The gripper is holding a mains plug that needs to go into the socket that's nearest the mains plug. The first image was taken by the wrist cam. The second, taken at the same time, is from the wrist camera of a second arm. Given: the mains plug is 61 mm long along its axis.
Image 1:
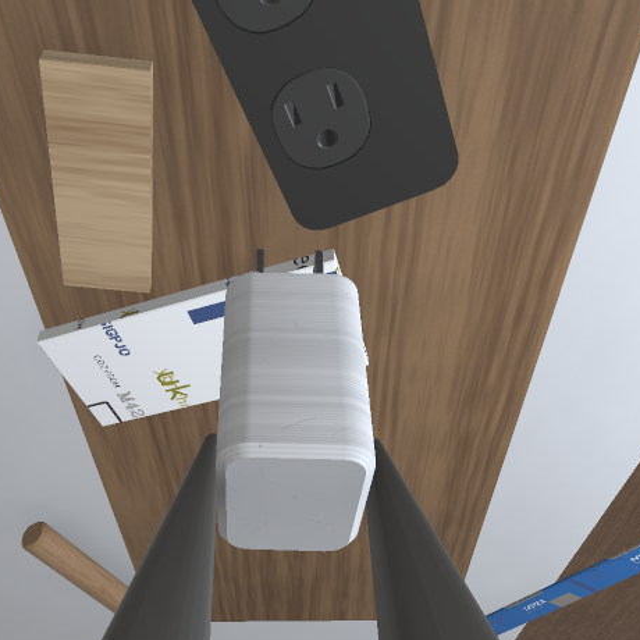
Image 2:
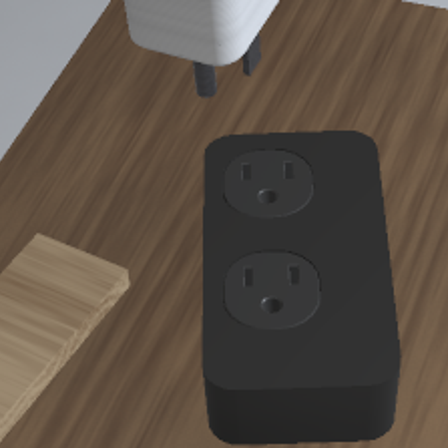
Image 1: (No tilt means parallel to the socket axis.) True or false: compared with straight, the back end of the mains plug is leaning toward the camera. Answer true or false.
false
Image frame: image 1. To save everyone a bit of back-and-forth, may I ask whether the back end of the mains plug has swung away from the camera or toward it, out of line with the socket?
Away
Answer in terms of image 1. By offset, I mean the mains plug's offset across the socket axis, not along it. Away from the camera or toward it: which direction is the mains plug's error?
Away from the camera.
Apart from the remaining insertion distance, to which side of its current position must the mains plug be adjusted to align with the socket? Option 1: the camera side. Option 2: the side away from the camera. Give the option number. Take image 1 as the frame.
1
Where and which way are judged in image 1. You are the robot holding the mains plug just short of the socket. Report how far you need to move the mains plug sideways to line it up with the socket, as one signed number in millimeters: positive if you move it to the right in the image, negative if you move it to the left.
+10.9 mm
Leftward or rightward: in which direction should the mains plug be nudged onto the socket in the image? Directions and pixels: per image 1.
Rightward
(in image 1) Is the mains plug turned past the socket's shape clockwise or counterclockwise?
clockwise
